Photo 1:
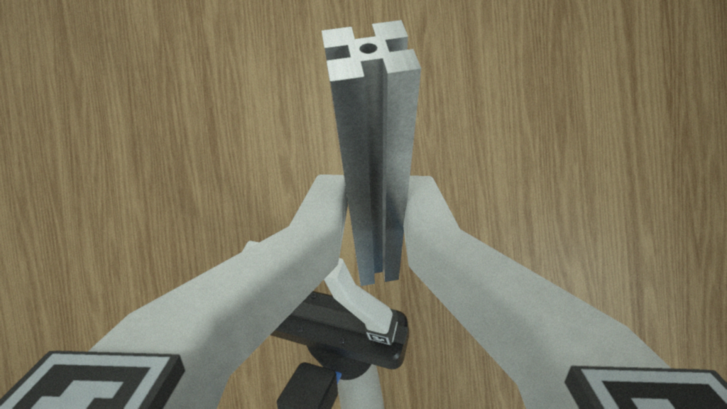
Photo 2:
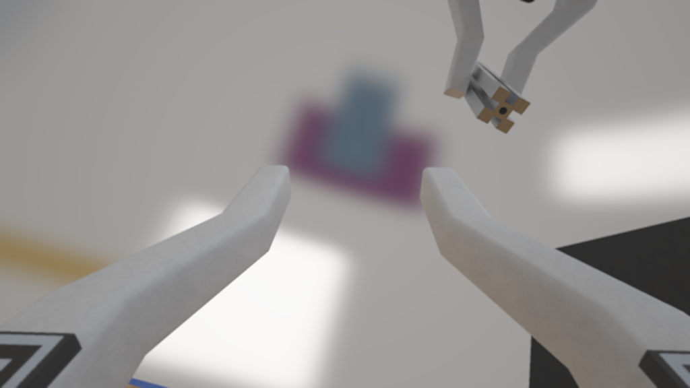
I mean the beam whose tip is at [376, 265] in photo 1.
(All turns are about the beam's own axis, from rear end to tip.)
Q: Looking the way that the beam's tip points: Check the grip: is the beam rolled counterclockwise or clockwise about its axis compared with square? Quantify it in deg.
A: counterclockwise, 11°
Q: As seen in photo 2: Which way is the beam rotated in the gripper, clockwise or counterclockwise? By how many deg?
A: clockwise, 11°
